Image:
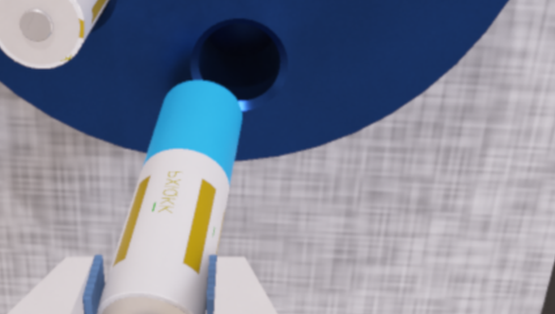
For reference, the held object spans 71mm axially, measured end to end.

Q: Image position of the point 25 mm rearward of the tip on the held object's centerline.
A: (186, 175)
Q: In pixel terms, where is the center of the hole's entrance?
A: (239, 65)
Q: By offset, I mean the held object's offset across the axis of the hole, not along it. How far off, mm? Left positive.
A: 9 mm
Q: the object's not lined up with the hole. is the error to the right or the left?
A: to the left
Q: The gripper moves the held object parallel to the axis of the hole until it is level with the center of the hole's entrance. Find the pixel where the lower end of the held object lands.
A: (204, 97)
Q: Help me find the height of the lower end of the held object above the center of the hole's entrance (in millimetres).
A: 10 mm
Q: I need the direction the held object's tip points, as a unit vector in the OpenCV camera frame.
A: [0.12, -0.63, 0.77]
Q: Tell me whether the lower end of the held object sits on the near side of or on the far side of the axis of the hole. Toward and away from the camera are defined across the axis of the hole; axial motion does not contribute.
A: Far side
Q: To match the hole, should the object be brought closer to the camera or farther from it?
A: Closer
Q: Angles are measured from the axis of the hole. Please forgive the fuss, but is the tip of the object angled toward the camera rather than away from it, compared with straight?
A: Yes
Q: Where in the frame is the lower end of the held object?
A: (202, 112)
